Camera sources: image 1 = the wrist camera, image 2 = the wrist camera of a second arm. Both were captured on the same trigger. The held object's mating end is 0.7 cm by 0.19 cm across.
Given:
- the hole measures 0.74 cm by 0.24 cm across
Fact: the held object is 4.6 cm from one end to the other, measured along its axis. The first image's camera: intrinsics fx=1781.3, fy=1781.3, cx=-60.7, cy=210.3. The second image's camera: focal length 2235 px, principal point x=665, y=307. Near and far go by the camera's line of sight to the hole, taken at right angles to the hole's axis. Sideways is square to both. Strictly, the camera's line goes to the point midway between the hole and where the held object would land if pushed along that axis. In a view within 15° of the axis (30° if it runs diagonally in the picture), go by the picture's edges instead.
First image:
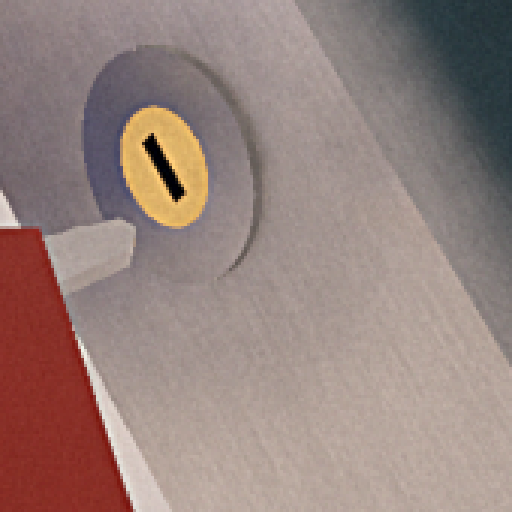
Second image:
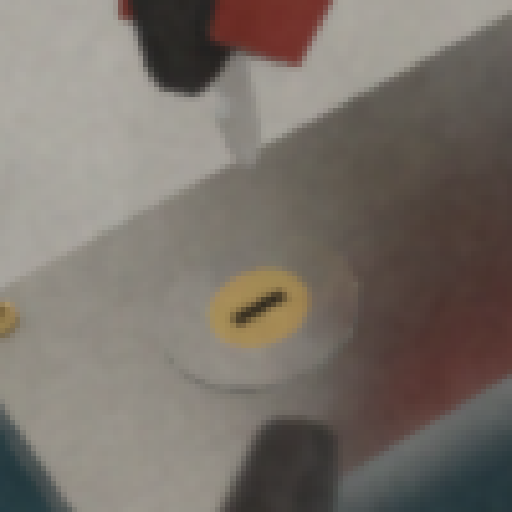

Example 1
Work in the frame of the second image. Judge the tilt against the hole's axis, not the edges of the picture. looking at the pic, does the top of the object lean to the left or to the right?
right
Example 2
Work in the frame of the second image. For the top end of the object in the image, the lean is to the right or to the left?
right
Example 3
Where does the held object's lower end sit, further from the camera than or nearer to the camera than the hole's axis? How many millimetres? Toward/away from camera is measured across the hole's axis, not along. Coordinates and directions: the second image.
10.1 mm further
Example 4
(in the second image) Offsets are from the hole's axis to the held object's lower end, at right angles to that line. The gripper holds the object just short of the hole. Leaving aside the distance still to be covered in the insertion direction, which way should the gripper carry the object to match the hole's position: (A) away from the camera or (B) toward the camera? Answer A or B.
B
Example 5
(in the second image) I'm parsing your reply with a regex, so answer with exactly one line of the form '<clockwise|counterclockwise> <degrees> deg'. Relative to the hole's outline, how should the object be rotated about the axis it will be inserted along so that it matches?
clockwise 37 deg
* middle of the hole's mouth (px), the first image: x=163, y=167
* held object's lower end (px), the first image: x=127, y=231
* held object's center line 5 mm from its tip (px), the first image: x=88, y=248
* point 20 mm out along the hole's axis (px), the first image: x=16, y=218
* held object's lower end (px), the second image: x=247, y=161
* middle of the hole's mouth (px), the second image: x=259, y=307
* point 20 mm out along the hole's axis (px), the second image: x=222, y=202
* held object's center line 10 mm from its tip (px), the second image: x=234, y=103
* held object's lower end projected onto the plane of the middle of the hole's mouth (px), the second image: x=274, y=242
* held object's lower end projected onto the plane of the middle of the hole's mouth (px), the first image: x=241, y=189
